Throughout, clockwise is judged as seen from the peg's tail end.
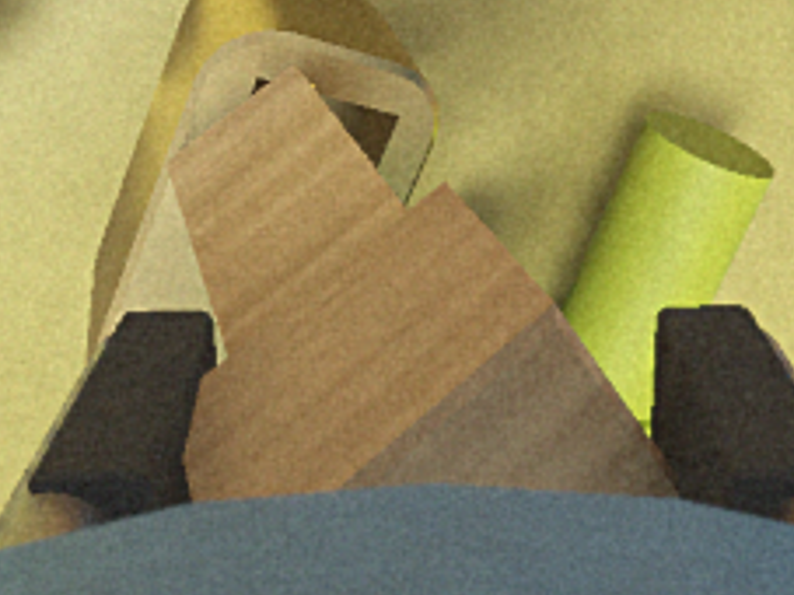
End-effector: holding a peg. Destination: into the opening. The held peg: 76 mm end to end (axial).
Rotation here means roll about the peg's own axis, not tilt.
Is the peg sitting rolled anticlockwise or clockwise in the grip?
anticlockwise
